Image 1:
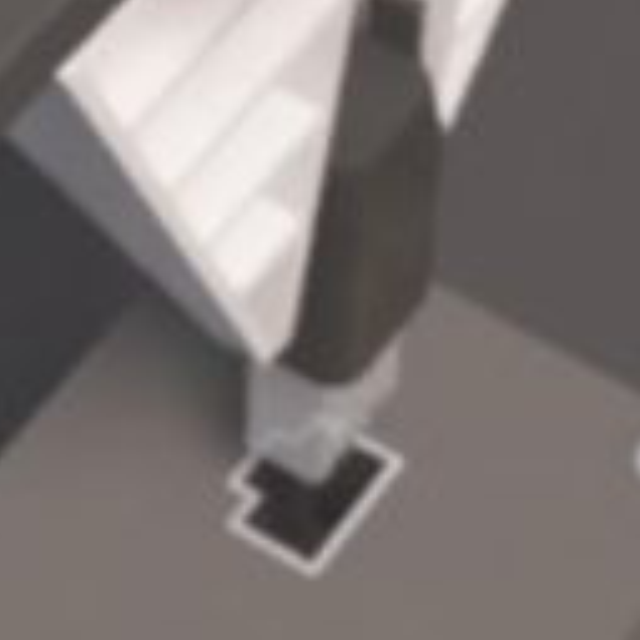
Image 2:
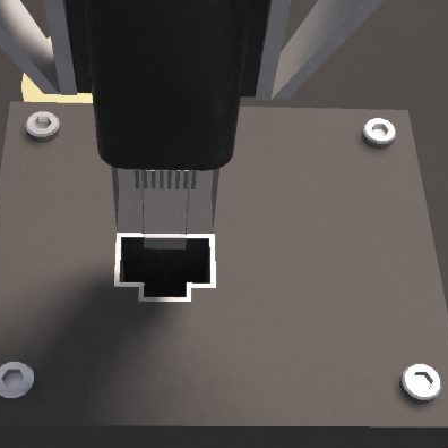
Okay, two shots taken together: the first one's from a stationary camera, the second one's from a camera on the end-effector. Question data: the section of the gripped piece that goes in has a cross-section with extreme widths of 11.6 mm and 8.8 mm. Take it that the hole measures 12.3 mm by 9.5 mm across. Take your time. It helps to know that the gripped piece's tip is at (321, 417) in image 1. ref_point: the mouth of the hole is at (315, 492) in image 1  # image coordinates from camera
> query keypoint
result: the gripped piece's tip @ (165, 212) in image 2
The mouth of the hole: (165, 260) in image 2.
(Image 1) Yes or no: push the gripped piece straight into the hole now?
Yes. It's lined up and straight, so guide it straight in.
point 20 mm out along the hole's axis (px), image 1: (323, 350)
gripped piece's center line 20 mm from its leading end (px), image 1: (331, 267)
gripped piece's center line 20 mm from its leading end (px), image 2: (166, 94)
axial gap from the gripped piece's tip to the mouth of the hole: 10.8 mm
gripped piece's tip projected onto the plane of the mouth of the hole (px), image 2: (164, 259)
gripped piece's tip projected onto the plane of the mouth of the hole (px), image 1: (317, 492)
